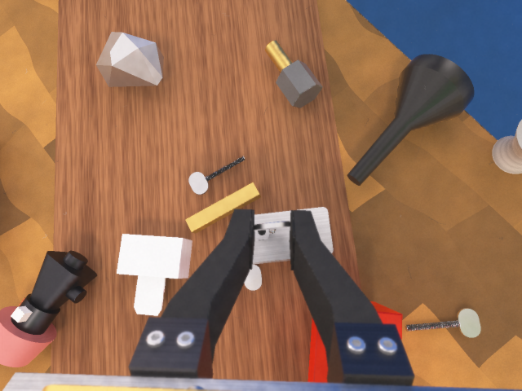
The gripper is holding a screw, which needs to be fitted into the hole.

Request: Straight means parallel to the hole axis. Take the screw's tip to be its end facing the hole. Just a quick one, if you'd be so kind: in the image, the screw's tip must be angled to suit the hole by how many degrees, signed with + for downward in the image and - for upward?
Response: +3°

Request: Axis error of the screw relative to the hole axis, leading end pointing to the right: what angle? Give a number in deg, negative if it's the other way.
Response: -5

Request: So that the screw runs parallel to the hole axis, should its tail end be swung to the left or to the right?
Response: left

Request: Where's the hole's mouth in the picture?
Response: (261, 231)

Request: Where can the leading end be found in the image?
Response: (272, 230)

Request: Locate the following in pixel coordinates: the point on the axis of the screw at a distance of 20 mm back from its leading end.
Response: (272, 228)

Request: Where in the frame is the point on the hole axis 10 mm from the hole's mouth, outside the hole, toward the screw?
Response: (259, 229)

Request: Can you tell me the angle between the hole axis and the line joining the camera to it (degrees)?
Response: 9

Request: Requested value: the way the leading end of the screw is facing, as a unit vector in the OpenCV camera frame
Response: [0.03, 0.15, 0.99]

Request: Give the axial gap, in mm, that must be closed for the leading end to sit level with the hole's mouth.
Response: Unclear when looking along the axis: about 0 to 10 mm. A side view would settle it.

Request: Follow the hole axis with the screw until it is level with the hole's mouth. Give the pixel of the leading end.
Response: (272, 231)

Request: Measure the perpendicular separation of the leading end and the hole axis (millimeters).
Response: 6
